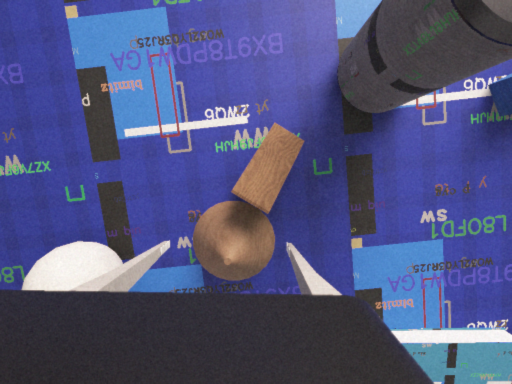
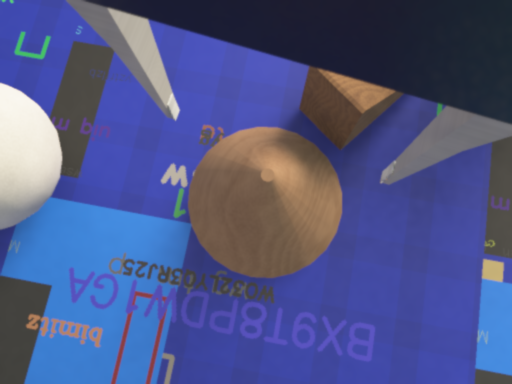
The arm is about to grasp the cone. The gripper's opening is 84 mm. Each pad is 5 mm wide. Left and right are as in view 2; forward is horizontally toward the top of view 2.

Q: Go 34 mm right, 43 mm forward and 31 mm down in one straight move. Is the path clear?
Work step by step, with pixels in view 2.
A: Path of the gripper's tip: [277, 145] to [343, 82]
Height above the table: 47 mm to 15 mm
Nothing is in the way.
Answer: Yes.
